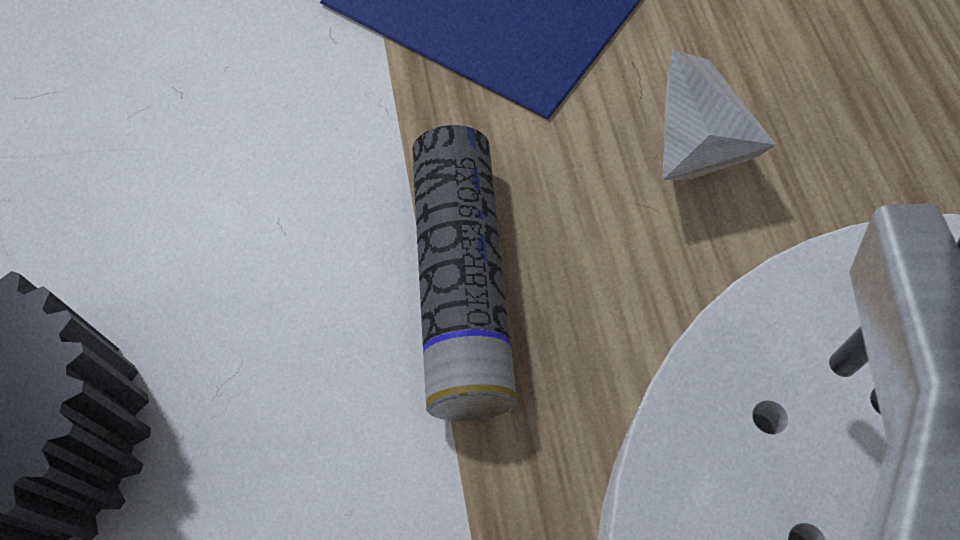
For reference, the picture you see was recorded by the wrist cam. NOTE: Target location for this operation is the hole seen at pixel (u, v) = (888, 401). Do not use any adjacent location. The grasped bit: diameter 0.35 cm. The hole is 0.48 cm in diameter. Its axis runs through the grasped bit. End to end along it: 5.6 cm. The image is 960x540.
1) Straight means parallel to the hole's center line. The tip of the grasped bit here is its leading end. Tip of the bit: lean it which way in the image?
Left

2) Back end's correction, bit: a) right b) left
a

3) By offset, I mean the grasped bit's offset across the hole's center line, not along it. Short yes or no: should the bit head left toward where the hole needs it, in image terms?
No

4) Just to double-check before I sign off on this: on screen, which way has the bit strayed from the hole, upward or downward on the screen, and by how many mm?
Upward, 1.5 mm

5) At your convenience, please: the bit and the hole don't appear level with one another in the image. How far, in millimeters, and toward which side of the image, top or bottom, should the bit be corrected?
Toward the bottom, 1.5 mm

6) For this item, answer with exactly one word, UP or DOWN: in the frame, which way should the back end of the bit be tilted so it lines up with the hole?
UP
